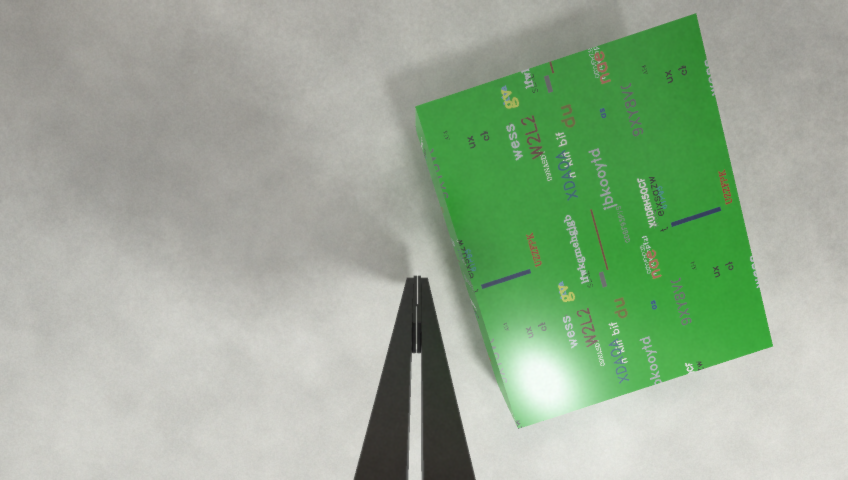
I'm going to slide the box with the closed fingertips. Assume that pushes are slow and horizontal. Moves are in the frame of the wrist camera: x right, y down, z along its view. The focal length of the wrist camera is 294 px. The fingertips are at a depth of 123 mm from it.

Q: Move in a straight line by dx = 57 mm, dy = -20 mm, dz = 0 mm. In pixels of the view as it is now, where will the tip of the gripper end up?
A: (553, 242)

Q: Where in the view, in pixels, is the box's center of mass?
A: (581, 230)

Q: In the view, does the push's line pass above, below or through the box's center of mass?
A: Through it

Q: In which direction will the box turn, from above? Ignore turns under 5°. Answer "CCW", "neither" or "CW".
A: neither

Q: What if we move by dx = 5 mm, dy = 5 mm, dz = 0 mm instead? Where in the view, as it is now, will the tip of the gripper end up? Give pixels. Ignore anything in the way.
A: (428, 300)

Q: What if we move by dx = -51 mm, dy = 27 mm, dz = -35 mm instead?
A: (243, 400)

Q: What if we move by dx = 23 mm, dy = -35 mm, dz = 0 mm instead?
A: (471, 205)

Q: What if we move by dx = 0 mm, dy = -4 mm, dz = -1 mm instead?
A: (417, 280)
